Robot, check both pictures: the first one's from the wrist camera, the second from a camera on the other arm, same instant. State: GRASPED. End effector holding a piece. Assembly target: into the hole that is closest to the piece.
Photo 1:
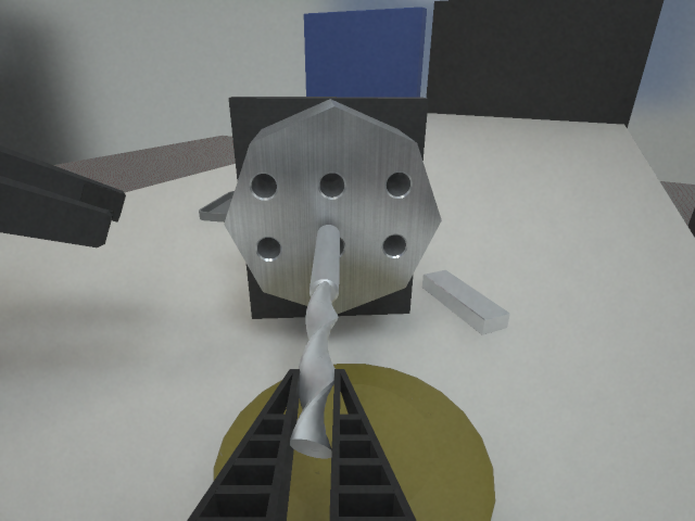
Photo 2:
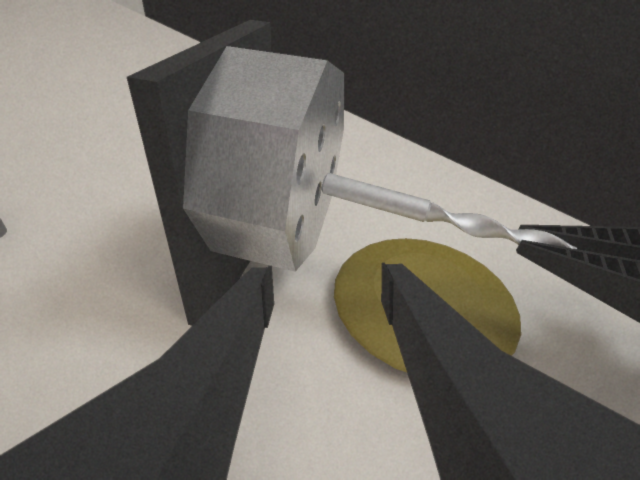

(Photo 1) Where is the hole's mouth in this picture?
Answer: (332, 247)

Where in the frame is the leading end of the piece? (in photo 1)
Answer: (328, 234)

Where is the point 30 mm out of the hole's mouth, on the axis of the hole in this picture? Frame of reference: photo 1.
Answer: (335, 272)

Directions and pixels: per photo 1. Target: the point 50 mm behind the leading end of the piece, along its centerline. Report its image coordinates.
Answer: (324, 283)

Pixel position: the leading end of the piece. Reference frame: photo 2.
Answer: (324, 182)

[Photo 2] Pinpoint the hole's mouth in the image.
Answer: (318, 193)

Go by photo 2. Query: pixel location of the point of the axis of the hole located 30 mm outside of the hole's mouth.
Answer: (369, 204)

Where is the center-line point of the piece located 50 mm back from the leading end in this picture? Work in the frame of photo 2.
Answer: (413, 207)

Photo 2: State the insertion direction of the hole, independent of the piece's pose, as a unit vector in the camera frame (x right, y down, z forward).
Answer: [-0.96, -0.22, 0.18]

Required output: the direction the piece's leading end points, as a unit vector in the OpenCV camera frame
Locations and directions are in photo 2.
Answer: [-0.94, -0.29, 0.20]

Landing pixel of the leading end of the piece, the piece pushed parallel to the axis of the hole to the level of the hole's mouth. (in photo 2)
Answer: (318, 181)

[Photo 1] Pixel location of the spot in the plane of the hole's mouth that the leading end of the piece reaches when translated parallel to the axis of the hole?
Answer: (328, 231)

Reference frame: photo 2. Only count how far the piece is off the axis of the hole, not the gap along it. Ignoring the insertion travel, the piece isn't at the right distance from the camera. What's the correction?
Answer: Move it farther from the camera.

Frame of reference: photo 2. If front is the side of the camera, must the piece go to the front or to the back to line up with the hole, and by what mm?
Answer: To the back, 6.9 mm.

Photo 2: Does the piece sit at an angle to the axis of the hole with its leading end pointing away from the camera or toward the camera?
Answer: Away

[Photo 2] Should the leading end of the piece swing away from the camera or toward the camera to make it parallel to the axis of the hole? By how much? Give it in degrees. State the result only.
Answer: Toward, 2°

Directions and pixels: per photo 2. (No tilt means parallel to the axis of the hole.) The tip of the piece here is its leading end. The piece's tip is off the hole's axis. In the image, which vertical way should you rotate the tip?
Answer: Down

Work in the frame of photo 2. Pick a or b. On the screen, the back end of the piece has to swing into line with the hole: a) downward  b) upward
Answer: b

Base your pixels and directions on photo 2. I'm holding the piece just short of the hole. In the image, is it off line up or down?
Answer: up

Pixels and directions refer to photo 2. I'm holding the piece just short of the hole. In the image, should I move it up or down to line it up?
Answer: down
